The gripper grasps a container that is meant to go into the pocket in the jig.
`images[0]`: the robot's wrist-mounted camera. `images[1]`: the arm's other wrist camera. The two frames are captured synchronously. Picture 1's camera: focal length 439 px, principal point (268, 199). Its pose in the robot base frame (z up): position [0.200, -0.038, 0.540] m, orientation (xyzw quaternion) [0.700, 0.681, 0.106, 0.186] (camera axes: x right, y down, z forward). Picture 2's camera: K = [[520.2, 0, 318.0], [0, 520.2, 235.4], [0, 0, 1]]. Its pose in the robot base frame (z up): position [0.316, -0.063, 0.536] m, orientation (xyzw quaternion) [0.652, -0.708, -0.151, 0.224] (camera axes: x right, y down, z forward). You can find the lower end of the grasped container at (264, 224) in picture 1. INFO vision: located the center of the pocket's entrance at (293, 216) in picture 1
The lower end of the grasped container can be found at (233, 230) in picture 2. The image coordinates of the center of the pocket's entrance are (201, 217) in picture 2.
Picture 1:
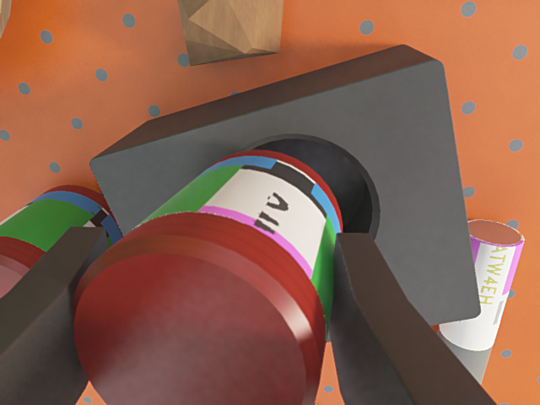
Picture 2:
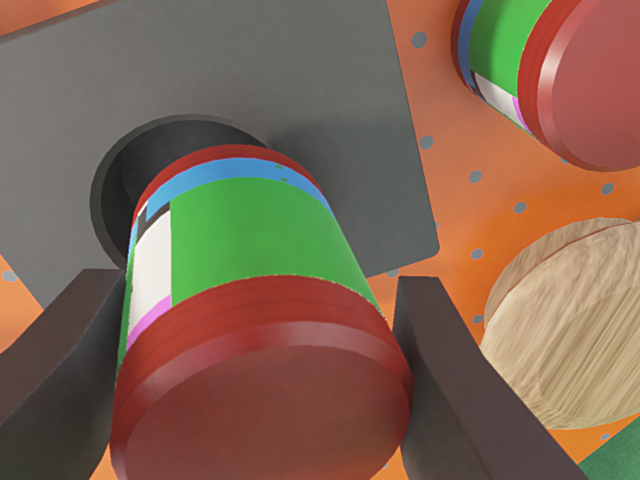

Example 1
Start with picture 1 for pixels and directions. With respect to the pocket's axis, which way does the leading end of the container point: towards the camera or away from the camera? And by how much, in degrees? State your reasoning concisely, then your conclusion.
Leading end at (264, 224)
50 mm back along its center line: (200, 334)
If it were straight, that would be at (232, 351)
The difference has a component of 8.7 px towards the camera
At about 4.26 px/mm, that's 8.7 / 4.26 = 2.0 mm
Its rear end leans asin(2.0 / 50) = 2° that way, so its leading end points away from the camera
Answer: away, 2°
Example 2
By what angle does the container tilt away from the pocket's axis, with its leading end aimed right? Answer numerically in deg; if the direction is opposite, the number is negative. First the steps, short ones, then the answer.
Leading end at (264, 224)
50 mm back along its center line: (200, 334)
If it were straight, that would be at (232, 351)
The difference has a component of 34.2 px left
At about 5.55 px/mm, that's 34.2 / 5.55 = 6.2 mm
Its rear end leans asin(6.2 / 50) = 7° that way, so its leading end points right
Answer: 7
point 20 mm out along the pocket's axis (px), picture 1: (288, 251)
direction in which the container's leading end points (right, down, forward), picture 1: [0.22, -0.34, 0.91]
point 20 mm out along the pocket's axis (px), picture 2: (194, 263)
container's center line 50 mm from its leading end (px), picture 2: (267, 405)
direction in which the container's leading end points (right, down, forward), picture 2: [-0.23, -0.55, 0.80]
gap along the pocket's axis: 6.5 mm
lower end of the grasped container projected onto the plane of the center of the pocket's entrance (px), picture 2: (234, 216)
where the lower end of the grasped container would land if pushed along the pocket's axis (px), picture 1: (266, 214)
